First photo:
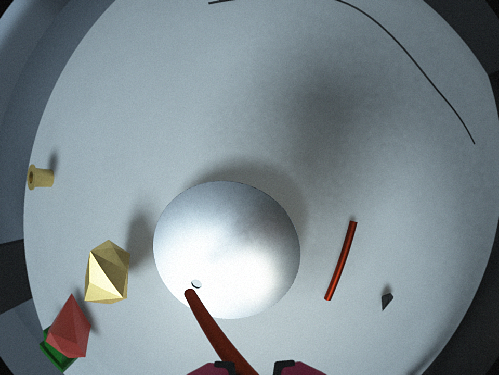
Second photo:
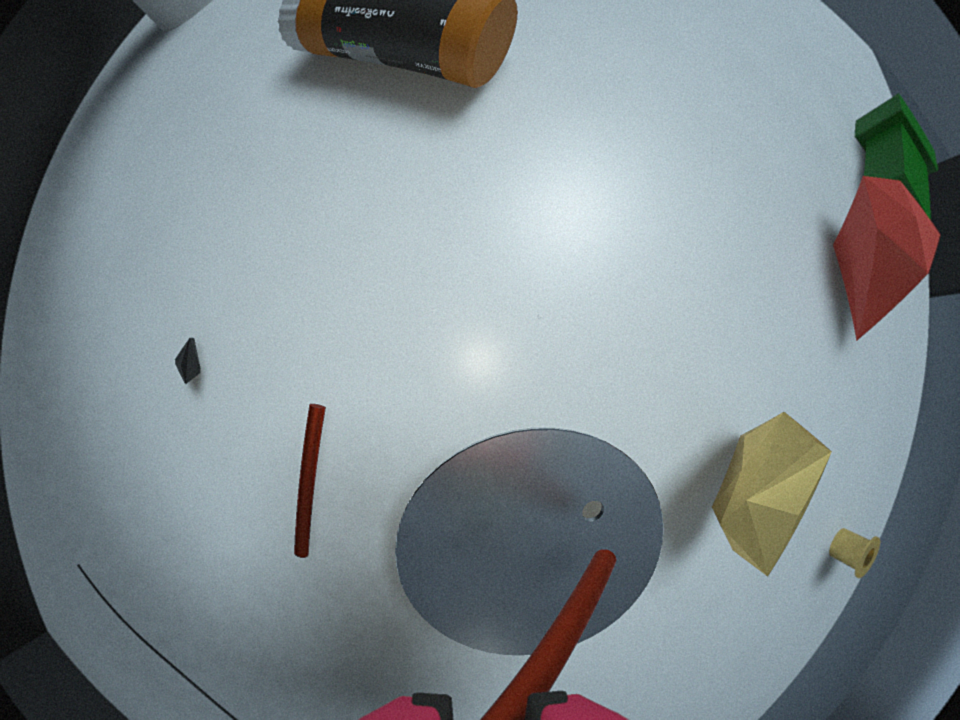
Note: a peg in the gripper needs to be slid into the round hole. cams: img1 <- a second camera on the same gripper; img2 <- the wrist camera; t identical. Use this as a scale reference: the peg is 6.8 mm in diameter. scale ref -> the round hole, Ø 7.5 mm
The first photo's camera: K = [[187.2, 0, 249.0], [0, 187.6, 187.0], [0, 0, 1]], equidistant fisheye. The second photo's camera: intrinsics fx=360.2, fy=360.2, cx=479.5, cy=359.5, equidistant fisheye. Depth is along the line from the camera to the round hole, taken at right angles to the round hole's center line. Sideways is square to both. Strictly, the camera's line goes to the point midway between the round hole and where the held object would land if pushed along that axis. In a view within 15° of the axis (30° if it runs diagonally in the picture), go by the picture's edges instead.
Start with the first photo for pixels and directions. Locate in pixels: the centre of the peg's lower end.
(189, 293)

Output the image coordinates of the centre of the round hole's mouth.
(196, 283)

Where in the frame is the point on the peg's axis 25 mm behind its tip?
(205, 320)

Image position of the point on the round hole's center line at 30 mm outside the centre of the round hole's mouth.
(182, 310)

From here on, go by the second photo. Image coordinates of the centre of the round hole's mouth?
(593, 511)

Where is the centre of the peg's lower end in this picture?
(604, 559)

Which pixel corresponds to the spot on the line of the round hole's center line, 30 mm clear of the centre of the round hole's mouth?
(626, 555)

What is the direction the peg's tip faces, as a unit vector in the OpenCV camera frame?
[0.53, -0.01, 0.85]

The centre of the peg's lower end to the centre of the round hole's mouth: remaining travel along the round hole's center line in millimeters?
21.4 mm

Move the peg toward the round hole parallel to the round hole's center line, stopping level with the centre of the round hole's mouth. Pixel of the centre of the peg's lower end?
(584, 527)

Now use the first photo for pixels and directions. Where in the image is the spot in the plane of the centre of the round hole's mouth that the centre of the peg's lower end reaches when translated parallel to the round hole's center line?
(199, 276)

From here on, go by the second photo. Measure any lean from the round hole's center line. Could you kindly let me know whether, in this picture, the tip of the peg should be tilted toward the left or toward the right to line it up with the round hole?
The tip should be tilted toward the left.

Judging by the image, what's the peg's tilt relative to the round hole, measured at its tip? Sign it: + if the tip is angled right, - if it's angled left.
26°

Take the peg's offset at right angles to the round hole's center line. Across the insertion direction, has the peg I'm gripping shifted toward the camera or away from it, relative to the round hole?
It has shifted away from the camera.

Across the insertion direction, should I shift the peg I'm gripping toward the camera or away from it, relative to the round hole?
I should shift it toward the camera.
